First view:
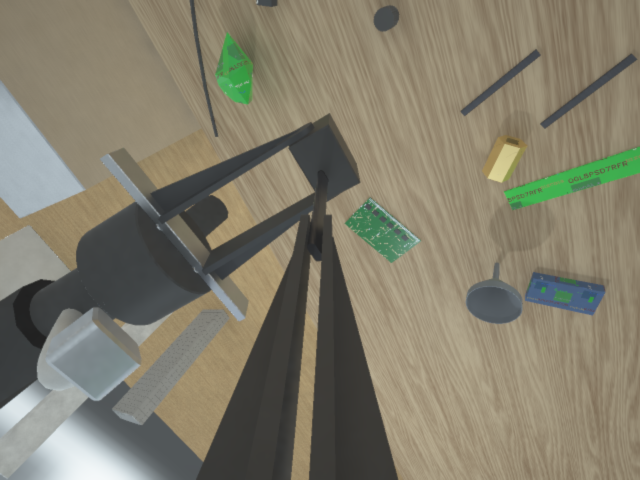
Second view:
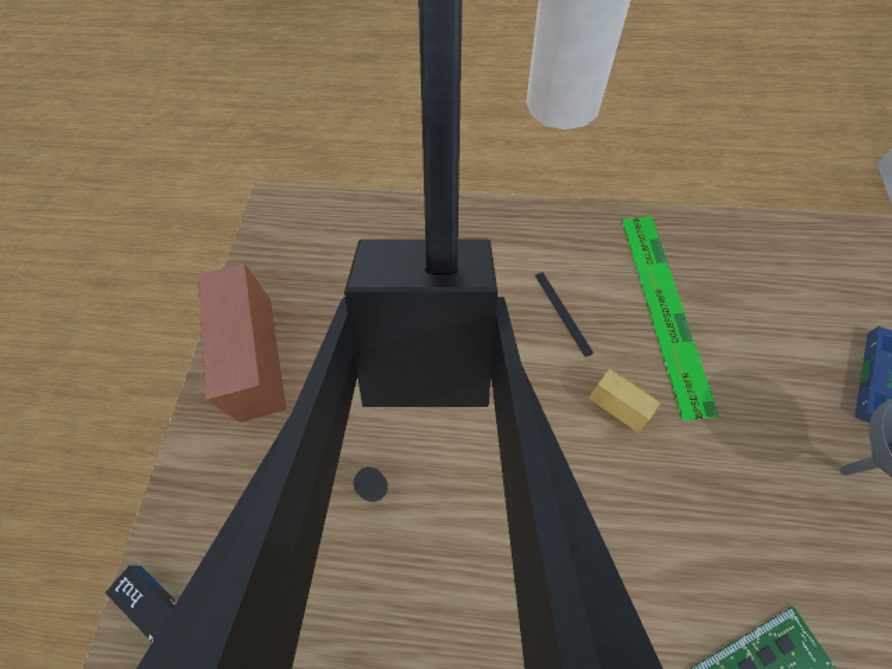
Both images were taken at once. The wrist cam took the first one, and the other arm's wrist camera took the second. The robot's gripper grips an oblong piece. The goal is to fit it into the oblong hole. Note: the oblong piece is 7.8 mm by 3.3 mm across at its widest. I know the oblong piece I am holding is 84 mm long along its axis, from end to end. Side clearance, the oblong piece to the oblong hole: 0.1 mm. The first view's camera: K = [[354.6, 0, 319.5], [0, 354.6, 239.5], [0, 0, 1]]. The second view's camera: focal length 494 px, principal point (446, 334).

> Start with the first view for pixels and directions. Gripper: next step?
It's lined up and straight, so slide it straight in.
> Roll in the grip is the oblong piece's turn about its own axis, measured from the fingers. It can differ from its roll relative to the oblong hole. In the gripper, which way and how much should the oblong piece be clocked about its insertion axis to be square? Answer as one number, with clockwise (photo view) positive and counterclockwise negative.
30°
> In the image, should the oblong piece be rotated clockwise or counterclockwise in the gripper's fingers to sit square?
clockwise
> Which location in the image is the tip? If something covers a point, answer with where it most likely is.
(323, 177)
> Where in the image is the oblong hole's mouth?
(323, 177)
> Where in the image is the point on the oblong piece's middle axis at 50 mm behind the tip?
(319, 213)
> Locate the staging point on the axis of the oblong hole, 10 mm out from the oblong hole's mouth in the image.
(322, 183)
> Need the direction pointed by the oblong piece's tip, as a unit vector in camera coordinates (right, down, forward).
[0.04, -0.47, 0.88]
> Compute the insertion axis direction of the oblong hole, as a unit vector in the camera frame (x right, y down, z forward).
[0.04, -0.46, 0.89]
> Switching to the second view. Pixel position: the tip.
(441, 269)
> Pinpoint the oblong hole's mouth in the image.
(441, 269)
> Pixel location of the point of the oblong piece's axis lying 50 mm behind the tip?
(440, 36)
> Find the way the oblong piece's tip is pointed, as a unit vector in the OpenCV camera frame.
[0.00, 0.77, 0.64]
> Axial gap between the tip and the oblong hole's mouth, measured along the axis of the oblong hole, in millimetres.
0 mm
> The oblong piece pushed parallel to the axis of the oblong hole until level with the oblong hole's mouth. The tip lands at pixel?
(441, 269)
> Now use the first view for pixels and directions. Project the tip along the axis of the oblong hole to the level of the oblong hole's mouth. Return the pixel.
(323, 177)
